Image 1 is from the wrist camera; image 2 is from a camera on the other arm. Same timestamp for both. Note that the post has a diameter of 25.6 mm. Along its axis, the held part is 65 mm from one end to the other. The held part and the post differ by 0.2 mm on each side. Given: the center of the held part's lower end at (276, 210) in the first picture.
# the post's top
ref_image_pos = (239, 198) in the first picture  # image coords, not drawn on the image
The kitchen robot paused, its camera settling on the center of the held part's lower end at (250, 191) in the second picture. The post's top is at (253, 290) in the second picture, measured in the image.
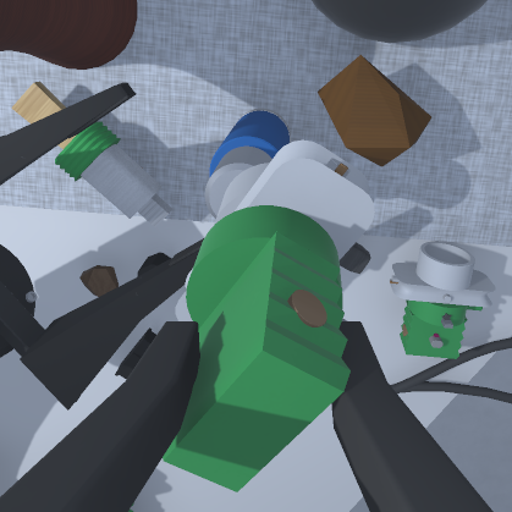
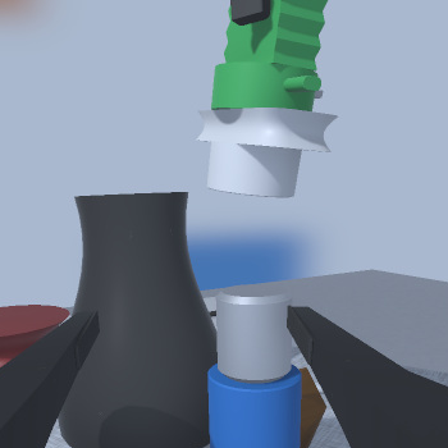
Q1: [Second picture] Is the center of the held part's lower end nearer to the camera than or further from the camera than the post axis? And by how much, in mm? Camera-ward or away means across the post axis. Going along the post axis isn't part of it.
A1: further, 17.0 mm
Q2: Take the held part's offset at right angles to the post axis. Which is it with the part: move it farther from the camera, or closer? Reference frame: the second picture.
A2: Move it closer to the camera, 17.0 mm.
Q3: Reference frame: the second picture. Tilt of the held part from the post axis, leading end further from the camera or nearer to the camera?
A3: further
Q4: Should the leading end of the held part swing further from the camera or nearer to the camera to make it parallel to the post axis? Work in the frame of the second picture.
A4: nearer
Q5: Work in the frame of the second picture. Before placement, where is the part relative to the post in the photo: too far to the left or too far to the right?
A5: It's too far to the left.
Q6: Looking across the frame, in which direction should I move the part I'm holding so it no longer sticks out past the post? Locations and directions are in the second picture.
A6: To the right.
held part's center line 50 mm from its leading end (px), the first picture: (258, 350)
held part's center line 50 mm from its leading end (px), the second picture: (271, 27)
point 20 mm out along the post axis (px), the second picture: (253, 229)
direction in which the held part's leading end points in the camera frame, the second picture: [-0.09, 0.93, 0.36]
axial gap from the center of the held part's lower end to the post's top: 32.1 mm
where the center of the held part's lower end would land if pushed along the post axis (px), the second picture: (250, 281)
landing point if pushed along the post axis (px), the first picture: (280, 176)
